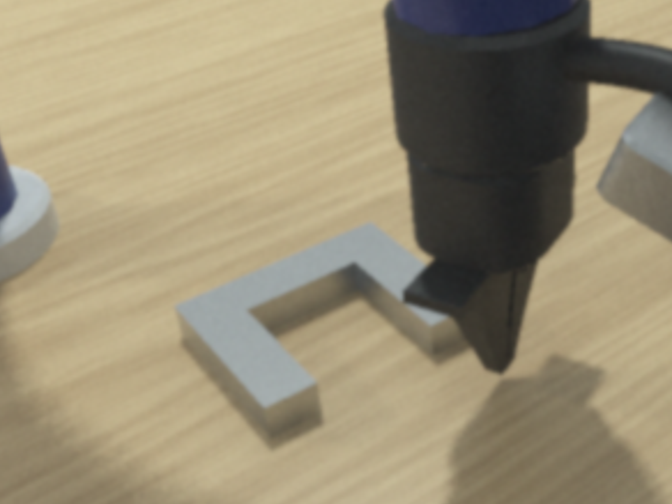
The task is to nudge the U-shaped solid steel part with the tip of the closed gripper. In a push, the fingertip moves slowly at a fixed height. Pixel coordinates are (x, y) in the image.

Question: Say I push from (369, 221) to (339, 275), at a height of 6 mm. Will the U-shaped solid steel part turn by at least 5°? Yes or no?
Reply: Yes
